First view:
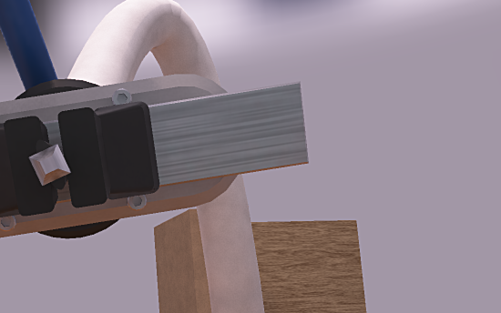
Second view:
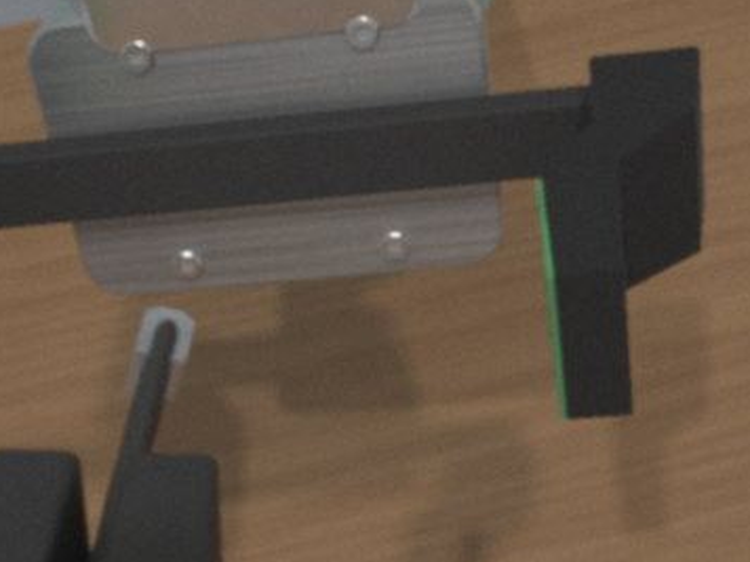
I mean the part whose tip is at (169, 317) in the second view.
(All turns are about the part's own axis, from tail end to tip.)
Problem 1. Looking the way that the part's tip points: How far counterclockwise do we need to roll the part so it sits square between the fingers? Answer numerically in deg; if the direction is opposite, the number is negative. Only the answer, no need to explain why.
16
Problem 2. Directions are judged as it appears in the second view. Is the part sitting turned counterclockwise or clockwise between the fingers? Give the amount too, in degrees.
clockwise, 16°
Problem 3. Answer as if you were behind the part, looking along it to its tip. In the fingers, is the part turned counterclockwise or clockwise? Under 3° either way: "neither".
clockwise
